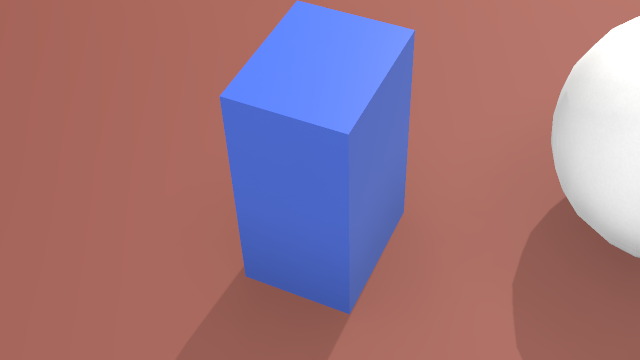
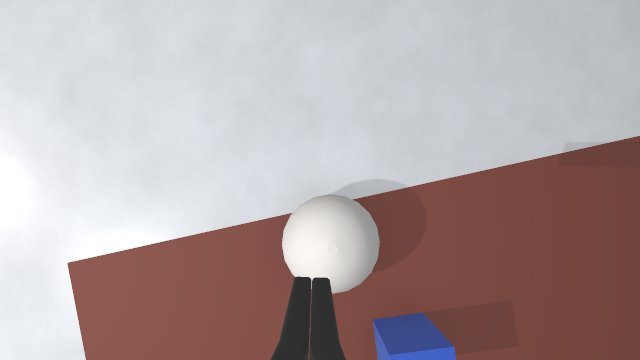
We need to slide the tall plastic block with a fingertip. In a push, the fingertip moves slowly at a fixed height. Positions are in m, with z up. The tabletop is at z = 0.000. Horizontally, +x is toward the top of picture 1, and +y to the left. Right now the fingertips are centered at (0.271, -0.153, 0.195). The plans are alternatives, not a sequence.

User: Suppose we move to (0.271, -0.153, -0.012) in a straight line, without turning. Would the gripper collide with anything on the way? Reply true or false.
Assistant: true

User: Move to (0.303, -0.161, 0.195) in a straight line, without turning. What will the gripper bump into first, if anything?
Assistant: Nothing

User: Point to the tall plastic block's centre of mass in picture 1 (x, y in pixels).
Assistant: (324, 162)

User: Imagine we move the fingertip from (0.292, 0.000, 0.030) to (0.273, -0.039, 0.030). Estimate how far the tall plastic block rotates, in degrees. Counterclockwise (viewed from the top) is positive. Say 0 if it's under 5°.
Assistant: -23

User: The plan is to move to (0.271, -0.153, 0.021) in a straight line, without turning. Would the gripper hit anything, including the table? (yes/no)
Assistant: yes

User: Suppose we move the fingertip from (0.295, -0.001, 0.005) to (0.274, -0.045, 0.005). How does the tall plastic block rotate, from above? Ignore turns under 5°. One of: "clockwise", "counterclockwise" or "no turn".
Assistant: clockwise
